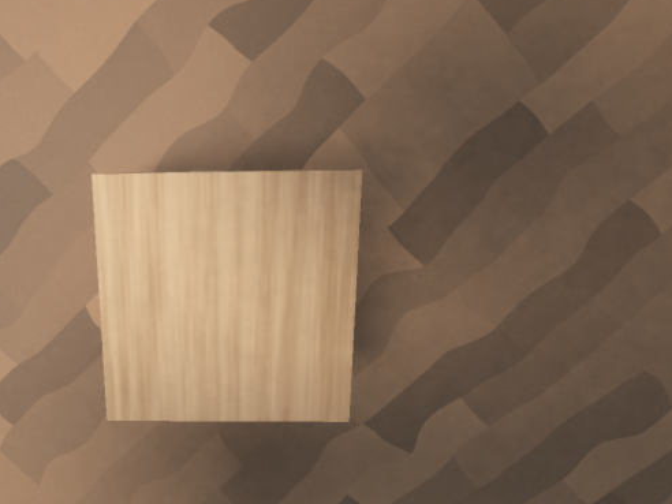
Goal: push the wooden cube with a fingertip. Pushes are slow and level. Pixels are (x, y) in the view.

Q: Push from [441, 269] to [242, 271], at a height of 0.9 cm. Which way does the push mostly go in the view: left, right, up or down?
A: left

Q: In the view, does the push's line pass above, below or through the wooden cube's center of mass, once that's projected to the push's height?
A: Through it

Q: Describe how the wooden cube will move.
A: It slides along with almost no turn.
